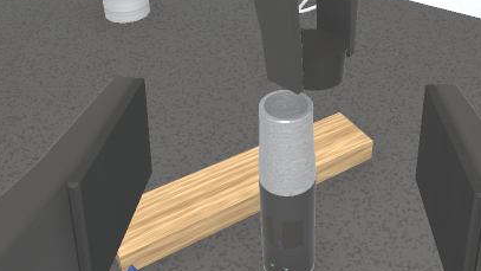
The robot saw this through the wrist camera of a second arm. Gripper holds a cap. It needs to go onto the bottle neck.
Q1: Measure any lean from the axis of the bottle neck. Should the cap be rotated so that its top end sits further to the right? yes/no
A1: no
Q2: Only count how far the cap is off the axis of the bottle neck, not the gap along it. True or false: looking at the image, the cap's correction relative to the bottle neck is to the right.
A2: False
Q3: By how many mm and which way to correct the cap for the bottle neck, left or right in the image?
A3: 13 mm left
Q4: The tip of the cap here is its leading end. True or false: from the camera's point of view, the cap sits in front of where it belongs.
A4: False
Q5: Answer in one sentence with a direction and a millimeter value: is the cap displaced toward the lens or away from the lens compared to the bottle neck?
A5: It is displaced 4 mm away from the lens.
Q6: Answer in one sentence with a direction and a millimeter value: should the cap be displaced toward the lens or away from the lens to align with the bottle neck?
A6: It should be displaced 4 mm toward the lens.
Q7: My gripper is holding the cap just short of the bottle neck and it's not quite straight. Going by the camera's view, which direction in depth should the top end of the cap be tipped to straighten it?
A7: Toward the camera
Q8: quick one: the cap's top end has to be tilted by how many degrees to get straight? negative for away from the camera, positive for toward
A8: +3°
